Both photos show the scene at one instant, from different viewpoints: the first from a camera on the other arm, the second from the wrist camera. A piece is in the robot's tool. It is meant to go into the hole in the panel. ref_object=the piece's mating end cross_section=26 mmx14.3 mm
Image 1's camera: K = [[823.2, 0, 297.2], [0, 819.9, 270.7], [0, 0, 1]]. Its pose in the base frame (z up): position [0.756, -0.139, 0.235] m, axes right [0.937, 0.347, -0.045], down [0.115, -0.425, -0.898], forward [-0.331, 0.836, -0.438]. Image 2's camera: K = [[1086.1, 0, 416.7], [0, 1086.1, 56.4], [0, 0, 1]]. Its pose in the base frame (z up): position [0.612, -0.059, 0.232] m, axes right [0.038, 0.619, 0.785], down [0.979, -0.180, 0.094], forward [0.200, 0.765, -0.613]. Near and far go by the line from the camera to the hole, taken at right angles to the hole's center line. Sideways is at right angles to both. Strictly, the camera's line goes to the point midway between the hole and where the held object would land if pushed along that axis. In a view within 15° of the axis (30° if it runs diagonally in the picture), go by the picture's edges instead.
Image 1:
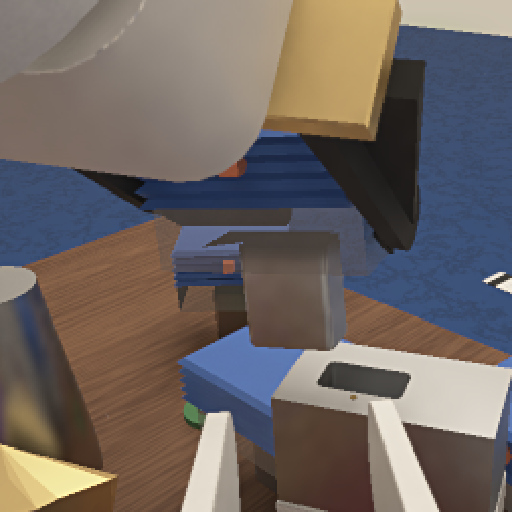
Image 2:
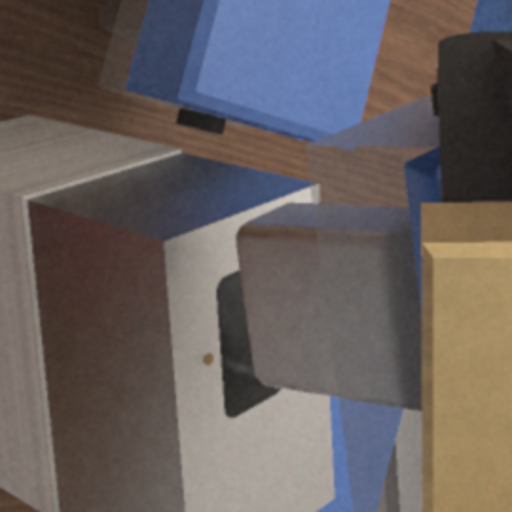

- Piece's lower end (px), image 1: [299, 339]
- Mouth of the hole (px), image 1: [363, 379]
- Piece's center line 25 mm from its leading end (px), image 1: [290, 256]
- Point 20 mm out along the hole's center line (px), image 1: [363, 321]
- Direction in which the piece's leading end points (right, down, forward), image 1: [0.10, 0.95, 0.29]
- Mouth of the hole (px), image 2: [251, 337]
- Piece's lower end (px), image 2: [273, 291]
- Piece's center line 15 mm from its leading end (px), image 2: [351, 300]
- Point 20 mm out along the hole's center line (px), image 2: [335, 367]
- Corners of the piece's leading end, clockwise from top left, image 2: [233, 228], [289, 202], [309, 349], [256, 385]
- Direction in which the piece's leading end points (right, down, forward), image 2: [-0.85, 0.03, 0.53]
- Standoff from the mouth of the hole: 17.0 mm
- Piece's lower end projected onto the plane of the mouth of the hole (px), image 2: [201, 268]
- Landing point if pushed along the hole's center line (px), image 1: [301, 388]
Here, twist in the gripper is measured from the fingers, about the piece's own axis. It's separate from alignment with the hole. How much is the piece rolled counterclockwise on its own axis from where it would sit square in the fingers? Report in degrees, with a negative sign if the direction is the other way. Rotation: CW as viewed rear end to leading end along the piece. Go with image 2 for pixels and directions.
-1
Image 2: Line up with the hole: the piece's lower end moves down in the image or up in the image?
Down
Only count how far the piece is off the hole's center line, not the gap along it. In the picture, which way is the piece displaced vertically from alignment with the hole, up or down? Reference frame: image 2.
Up
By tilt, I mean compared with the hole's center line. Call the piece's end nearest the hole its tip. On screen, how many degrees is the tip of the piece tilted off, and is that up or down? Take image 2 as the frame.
9°, down
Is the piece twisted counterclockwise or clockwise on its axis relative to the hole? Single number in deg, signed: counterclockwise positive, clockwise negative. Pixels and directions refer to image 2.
0
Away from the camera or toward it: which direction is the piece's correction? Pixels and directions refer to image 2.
Away from the camera.
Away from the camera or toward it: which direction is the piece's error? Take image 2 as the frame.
Toward the camera.
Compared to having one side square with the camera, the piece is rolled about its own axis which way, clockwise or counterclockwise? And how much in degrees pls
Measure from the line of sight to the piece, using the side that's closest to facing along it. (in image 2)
24° counterclockwise
